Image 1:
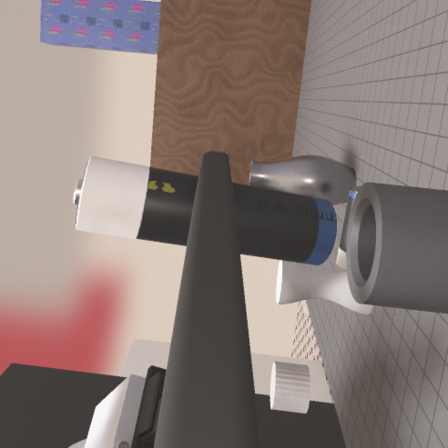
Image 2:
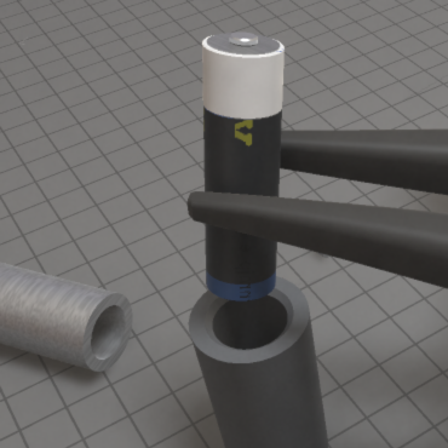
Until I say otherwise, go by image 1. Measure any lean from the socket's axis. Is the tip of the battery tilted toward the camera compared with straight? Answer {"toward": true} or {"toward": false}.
{"toward": false}

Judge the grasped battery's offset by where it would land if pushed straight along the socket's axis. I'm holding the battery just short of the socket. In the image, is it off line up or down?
up

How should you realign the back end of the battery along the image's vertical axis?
Tilt it down

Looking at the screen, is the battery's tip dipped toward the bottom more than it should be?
Yes

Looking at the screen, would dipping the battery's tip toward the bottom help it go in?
No
